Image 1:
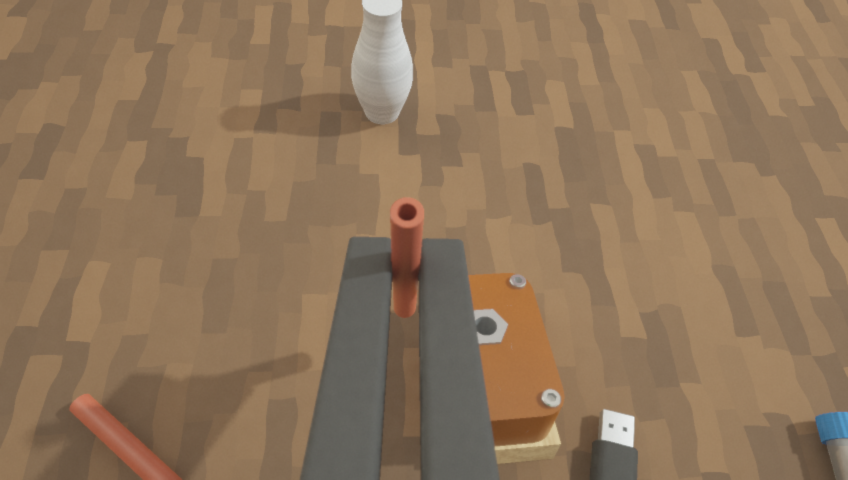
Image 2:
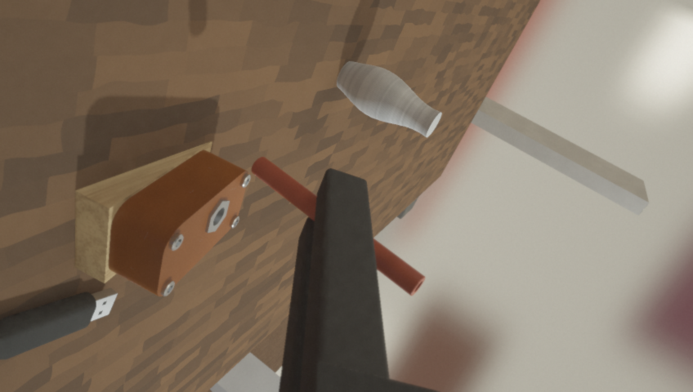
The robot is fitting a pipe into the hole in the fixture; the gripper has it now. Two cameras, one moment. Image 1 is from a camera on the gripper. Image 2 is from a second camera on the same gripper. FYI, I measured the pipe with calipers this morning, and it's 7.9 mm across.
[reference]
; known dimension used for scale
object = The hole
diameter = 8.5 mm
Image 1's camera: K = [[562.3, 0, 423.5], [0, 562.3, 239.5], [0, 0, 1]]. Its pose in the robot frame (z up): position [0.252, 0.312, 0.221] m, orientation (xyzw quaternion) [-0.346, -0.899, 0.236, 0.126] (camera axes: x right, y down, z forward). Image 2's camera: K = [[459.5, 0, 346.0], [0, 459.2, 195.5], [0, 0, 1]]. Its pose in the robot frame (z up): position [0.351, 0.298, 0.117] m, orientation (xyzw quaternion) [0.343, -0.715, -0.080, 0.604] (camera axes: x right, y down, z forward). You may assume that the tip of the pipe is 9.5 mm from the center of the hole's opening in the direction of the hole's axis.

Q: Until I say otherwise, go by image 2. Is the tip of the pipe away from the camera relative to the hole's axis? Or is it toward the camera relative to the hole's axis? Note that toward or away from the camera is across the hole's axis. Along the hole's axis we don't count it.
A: toward
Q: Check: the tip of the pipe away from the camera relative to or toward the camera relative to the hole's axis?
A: toward
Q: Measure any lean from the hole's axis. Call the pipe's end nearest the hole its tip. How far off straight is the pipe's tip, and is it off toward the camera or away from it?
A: 17°, away from the camera
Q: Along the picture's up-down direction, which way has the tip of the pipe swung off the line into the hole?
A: Upward
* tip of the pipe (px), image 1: [404, 307]
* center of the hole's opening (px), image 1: [485, 325]
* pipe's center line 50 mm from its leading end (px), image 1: [406, 255]
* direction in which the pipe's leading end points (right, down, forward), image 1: [-0.04, 0.39, 0.92]
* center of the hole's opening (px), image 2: [218, 216]
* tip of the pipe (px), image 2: [259, 165]
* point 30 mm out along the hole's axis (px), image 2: [281, 248]
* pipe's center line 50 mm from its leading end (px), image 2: [356, 239]
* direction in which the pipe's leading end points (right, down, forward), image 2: [-0.75, -0.54, 0.38]
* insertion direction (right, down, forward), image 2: [-0.89, -0.44, 0.08]
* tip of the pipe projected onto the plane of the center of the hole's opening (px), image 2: [237, 155]
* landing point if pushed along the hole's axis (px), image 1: [404, 322]
